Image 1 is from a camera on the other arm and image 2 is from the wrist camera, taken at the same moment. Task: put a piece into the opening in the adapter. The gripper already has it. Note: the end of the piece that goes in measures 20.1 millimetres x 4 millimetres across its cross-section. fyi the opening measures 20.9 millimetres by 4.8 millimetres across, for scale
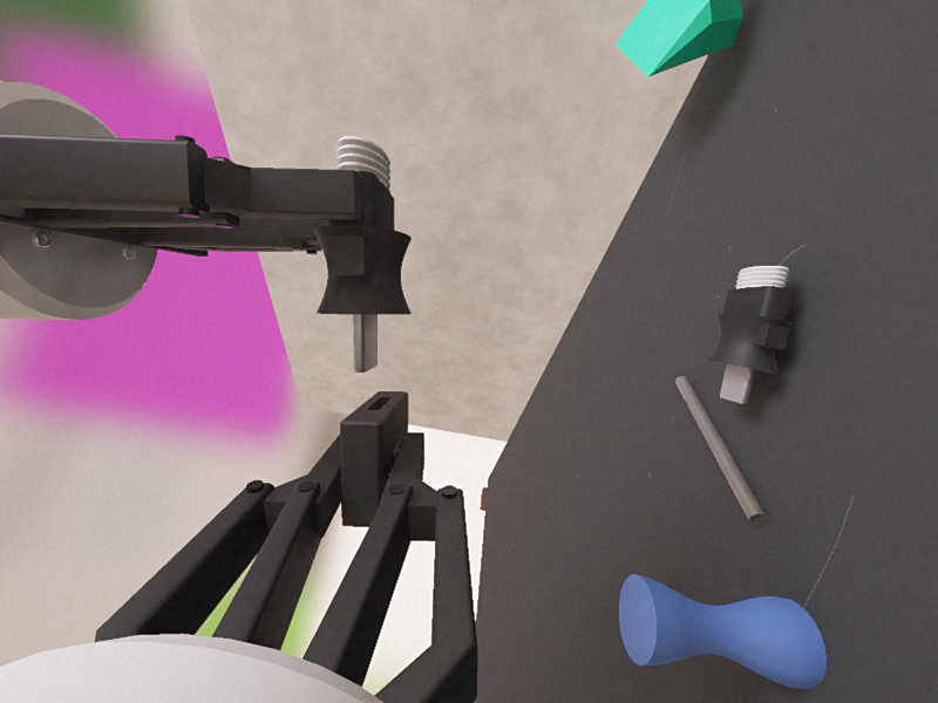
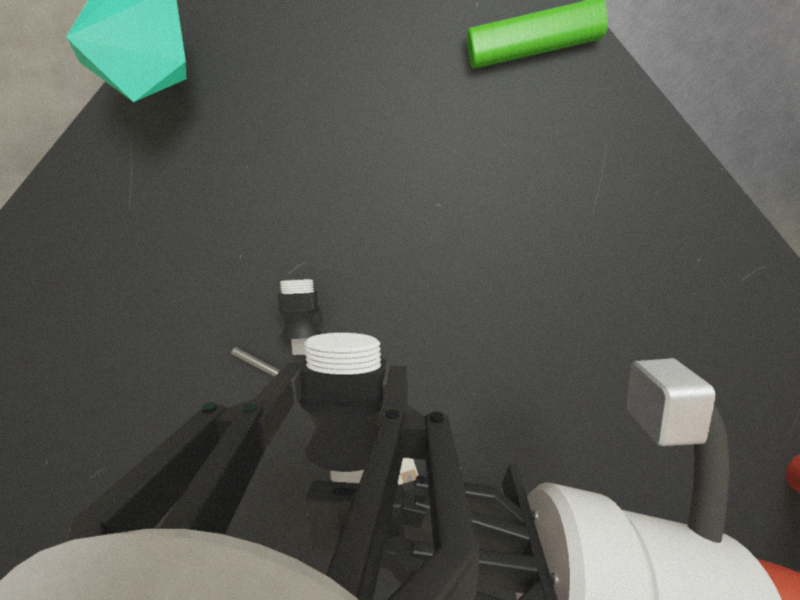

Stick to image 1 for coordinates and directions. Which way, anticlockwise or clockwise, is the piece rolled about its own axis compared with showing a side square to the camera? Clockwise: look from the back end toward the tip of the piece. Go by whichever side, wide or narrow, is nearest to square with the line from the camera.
clockwise
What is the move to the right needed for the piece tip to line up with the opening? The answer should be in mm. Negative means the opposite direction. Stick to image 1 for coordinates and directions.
5
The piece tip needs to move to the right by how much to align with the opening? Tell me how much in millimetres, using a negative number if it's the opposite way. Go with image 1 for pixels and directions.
5
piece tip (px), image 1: [366, 368]
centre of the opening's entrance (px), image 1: [380, 403]
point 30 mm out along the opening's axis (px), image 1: [379, 321]
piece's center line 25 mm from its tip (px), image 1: [365, 299]
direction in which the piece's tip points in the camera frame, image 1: [-0.01, 0.99, 0.10]
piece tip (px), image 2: [351, 479]
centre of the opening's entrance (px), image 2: [352, 492]
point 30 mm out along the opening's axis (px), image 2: [349, 444]
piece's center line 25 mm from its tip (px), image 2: [348, 437]
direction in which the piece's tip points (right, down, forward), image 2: [0.01, 0.95, 0.32]
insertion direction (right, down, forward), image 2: [0.01, 0.95, 0.32]
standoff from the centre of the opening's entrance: 13 mm
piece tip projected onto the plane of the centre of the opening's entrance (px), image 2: [352, 499]
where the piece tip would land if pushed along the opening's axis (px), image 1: [366, 403]
